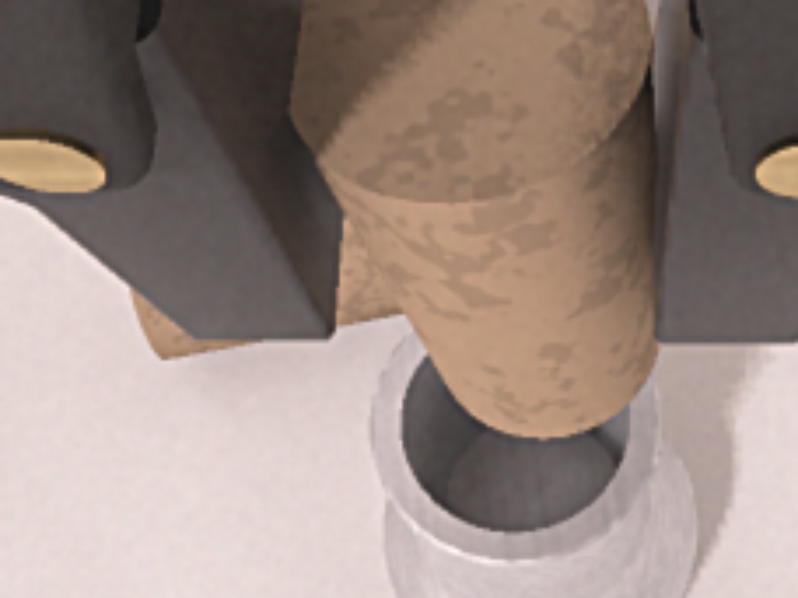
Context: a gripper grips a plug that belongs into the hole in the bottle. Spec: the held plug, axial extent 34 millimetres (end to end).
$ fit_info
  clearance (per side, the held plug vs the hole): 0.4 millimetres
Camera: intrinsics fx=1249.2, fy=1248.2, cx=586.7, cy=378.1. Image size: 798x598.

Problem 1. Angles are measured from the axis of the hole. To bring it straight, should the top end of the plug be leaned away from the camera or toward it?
Lean it 9 degrees toward the camera.

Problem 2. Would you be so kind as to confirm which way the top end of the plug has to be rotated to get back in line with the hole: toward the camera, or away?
Toward

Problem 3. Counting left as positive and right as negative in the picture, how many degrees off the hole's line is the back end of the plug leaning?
4°

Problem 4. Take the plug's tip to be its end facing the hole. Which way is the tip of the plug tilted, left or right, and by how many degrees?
Right, 4 degrees

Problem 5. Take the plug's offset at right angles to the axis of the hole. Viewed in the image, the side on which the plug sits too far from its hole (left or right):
Right

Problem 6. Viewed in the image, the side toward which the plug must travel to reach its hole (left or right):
Left

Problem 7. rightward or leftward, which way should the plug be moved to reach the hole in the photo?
leftward

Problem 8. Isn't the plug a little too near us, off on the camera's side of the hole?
No

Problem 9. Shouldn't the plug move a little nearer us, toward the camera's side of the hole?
Yes
